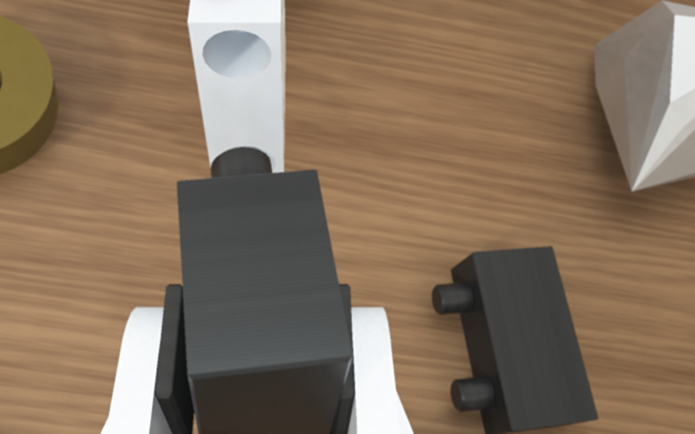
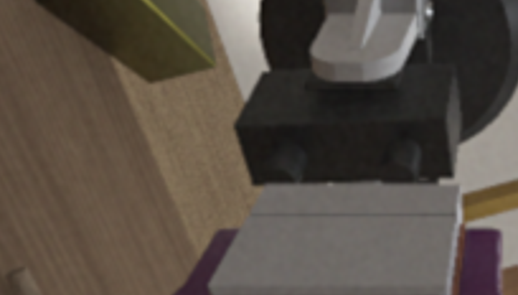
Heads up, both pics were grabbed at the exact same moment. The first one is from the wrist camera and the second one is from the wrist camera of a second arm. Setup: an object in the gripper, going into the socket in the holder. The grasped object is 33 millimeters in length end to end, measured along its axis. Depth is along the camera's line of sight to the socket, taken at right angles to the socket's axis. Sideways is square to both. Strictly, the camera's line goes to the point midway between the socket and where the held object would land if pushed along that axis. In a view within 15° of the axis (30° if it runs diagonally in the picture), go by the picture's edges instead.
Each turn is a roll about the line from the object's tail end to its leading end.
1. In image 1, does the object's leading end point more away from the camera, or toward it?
Away
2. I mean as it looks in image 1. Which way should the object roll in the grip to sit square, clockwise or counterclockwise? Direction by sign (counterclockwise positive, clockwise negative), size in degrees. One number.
3
